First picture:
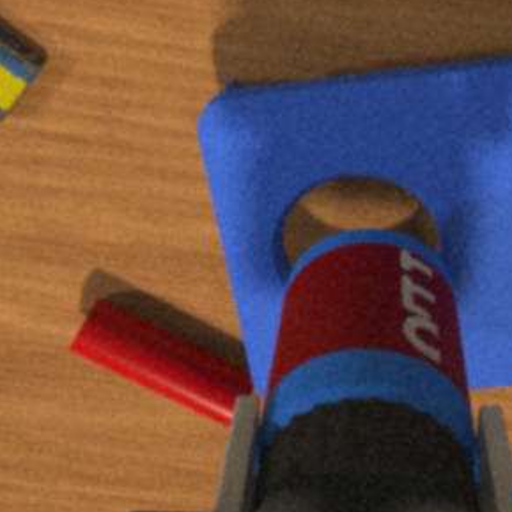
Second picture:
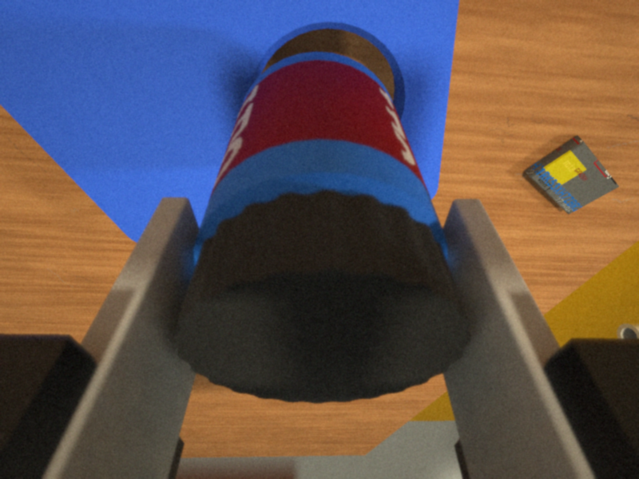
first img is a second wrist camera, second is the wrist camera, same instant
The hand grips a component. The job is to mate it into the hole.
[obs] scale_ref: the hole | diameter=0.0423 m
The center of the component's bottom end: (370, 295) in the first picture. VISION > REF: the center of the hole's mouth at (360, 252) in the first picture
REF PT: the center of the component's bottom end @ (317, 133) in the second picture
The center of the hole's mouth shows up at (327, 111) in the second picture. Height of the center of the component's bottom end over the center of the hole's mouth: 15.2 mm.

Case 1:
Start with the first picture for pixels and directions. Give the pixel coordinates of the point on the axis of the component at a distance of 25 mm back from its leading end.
(368, 375)

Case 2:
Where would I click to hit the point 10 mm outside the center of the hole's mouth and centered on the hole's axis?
(358, 275)

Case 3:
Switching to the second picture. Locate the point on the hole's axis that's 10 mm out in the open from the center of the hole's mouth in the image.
(328, 128)

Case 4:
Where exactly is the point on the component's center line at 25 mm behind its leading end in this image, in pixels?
(319, 192)

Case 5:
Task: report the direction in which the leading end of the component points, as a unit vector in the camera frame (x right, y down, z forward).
[-0.02, -0.72, 0.69]

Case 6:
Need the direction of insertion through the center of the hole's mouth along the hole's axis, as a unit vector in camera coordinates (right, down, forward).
[-0.02, -0.75, 0.66]

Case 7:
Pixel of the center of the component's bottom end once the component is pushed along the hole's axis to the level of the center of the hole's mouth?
(316, 106)

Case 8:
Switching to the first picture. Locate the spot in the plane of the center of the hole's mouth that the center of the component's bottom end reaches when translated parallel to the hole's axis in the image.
(371, 258)

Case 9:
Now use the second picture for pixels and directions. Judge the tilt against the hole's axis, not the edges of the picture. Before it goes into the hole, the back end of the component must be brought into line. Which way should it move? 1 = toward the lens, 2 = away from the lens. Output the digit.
2

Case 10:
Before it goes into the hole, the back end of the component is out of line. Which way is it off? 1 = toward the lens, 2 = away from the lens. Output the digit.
1

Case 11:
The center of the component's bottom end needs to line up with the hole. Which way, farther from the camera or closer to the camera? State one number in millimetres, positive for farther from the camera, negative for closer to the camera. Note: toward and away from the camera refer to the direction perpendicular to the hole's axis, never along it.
+2

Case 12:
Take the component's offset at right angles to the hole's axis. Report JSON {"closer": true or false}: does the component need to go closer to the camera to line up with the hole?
{"closer": false}

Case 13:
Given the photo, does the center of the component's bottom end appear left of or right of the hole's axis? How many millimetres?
3 mm left

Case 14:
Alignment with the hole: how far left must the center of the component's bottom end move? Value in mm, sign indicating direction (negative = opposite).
-3
